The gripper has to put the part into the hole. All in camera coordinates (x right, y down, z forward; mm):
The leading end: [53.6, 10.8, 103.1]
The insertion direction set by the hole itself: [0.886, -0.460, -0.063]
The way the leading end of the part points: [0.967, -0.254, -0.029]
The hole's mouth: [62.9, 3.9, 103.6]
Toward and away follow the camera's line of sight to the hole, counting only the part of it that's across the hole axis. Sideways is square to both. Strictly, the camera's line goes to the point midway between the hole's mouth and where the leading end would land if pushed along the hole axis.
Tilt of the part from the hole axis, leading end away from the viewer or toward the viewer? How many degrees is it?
away, 5.7°

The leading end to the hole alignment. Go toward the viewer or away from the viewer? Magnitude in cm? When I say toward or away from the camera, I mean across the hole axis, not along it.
away, 0.06 cm

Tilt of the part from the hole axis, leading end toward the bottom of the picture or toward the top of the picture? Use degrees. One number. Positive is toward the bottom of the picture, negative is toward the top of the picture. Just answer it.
11.5
